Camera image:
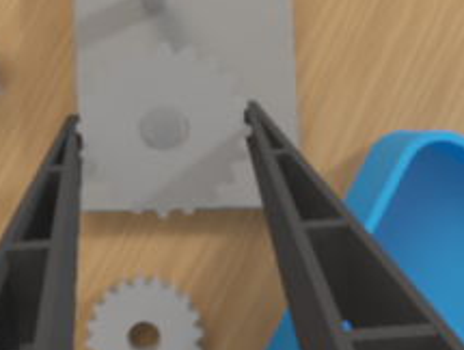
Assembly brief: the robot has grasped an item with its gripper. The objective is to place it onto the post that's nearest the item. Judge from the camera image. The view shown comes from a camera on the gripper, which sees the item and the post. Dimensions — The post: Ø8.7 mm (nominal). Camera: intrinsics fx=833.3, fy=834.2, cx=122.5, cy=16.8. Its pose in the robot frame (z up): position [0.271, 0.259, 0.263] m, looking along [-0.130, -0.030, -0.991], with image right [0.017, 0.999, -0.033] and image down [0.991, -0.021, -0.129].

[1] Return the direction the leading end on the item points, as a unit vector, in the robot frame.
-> [-0.07, -0.01, -1.00]

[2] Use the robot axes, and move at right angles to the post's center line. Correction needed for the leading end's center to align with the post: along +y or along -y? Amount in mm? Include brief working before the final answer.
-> Move right ≈ 0.0 mm, along [0.02, 1.00, 0.00]
Move down in the image ≈ 0.0 mm, along [1.00, -0.02, 0.00]
y: 0.0 × 1.0 + 0.0 × -0.02 = 0.0 mm
Answer: 0.0 mm

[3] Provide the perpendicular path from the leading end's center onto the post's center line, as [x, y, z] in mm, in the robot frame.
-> [0.0, 0.0, 0.0]

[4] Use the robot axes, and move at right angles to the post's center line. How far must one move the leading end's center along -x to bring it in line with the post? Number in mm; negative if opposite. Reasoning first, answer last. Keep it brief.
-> Move right ≈ 0.0 mm, along [0.02, 1.00, 0.00]
Move down in the image ≈ 0.0 mm, along [1.00, -0.02, 0.00]
x: 0.0 × 0.02 + 0.0 × 1.0 = 0.0 mm
Answer: 0.0

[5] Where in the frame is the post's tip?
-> (161, 125)

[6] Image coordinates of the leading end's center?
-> (162, 125)

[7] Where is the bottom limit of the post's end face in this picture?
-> (162, 145)

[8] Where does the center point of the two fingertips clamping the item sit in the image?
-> (162, 123)

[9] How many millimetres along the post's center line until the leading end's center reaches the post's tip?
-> Hard to tell when looking along the axis: probably 3 to 22 mm. A look from the side would settle it.

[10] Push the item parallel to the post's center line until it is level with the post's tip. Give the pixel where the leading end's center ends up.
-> (161, 125)
